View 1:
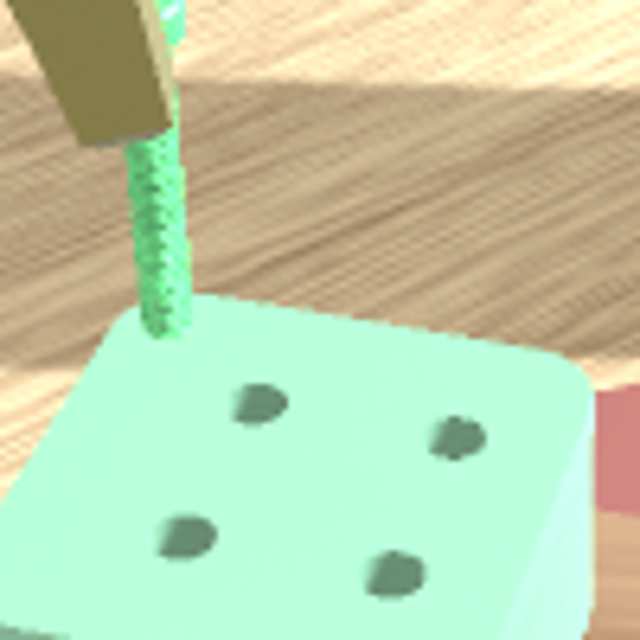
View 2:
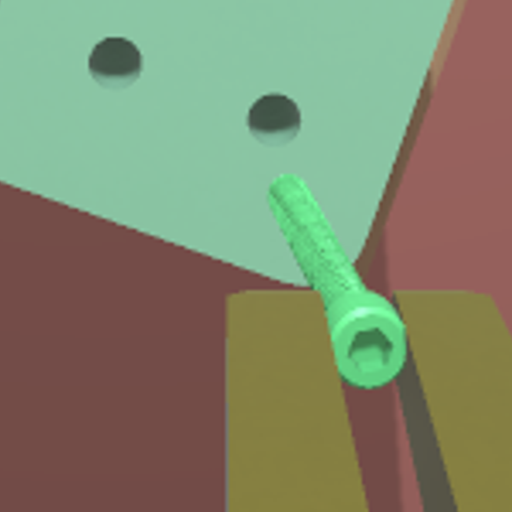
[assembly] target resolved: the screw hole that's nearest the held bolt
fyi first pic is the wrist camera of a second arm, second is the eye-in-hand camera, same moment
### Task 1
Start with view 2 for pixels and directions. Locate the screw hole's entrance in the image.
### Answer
(274, 120)

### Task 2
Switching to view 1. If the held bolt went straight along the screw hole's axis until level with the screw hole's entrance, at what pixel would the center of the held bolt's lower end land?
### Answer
(189, 529)

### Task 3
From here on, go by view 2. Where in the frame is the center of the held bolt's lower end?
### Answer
(287, 194)

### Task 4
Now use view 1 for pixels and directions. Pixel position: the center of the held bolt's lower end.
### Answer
(168, 323)

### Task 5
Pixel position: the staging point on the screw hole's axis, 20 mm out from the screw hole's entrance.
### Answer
(154, 272)

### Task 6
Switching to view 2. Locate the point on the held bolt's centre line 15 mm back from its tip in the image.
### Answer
(336, 287)

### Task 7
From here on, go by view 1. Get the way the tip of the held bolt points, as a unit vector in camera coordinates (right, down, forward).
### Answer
[-0.07, 0.70, 0.71]

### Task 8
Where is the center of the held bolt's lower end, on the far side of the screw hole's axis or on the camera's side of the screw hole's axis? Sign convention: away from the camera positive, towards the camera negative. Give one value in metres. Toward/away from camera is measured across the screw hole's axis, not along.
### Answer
0.0006

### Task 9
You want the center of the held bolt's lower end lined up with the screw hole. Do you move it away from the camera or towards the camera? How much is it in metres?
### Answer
0.0006 m towards

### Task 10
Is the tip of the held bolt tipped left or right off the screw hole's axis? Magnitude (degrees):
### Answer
1° left

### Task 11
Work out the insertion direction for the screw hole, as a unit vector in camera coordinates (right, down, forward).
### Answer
[-0.04, 0.77, 0.64]

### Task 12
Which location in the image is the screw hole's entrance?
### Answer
(182, 537)

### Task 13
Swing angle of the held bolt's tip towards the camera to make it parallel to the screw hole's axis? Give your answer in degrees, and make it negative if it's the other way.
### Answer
5

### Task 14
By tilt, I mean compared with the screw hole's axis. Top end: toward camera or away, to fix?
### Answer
away

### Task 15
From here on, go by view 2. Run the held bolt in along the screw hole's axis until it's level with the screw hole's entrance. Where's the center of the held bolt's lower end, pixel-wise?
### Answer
(266, 115)

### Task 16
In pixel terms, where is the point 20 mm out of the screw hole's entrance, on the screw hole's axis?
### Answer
(304, 225)
